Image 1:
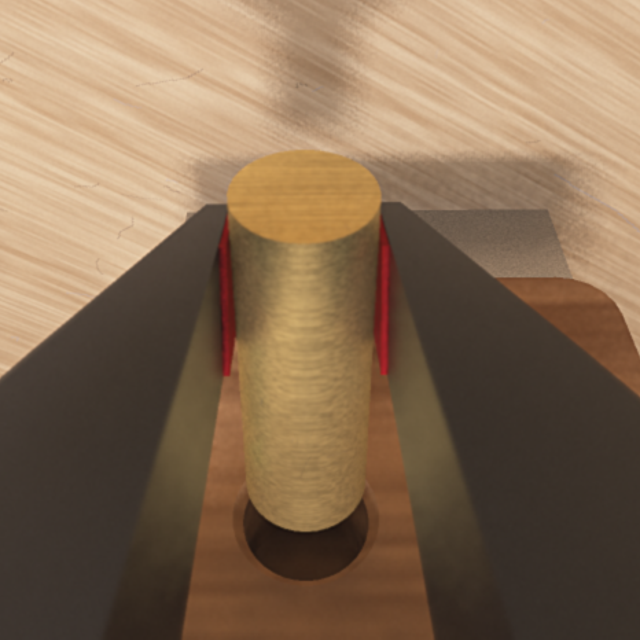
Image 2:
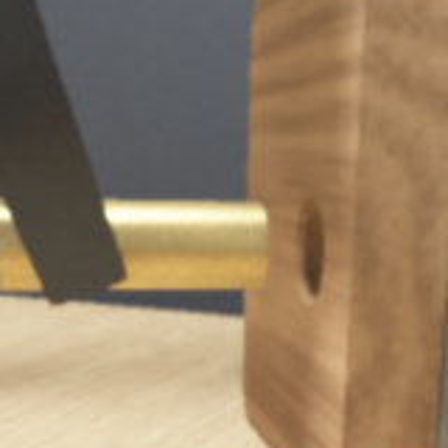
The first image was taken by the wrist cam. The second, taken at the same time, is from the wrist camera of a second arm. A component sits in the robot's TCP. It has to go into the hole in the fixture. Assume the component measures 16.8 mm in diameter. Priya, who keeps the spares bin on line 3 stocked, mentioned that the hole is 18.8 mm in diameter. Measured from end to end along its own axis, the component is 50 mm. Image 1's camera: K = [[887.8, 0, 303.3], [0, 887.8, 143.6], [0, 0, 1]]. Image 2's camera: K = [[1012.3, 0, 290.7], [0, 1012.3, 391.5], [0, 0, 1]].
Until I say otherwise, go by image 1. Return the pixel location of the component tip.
(305, 476)

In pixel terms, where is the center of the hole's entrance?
(305, 514)

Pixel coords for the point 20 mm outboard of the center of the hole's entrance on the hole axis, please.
(305, 428)

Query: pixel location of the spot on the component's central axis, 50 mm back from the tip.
(303, 194)

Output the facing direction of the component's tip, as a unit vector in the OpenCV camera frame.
[0.01, 0.83, 0.56]

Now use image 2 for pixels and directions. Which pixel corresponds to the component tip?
(258, 245)

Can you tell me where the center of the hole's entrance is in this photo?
(308, 251)

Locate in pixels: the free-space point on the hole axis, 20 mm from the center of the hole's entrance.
(211, 249)

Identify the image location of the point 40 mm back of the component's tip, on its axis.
(53, 244)

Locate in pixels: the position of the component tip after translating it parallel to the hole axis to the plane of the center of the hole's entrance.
(309, 246)

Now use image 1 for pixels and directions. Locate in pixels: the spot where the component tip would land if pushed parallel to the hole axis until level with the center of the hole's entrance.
(306, 519)

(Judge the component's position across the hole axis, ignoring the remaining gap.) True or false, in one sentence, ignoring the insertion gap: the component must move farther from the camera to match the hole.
True, it must move farther from the camera.

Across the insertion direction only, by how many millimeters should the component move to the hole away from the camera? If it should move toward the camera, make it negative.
+0.9 mm

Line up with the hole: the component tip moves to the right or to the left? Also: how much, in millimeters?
0.0 mm

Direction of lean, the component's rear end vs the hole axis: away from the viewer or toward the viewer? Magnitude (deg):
Away, 1°

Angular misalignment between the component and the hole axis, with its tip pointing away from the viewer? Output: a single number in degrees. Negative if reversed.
-1
